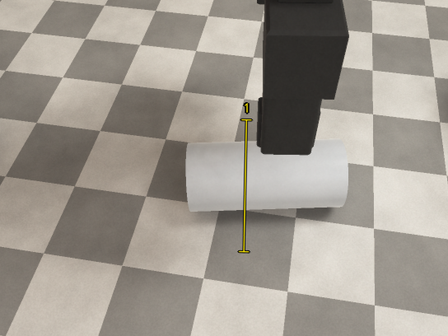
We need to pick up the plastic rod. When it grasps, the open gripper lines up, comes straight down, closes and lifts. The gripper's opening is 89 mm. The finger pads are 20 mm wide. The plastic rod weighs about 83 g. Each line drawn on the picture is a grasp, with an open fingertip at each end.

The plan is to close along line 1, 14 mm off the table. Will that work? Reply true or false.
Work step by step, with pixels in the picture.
Open fingertips: (243, 251) and (246, 119)
Way in: clear.
The fingers overlap it by 24 mm from their tips.
Width at the pads: 37 mm
Once gripped, the pads press on it head-on.
Weight: about 83 g
Center of mass: (264, 175), 11 mm horizontally from the middle of where it's gripped
The pads can hold that.
Answer: true
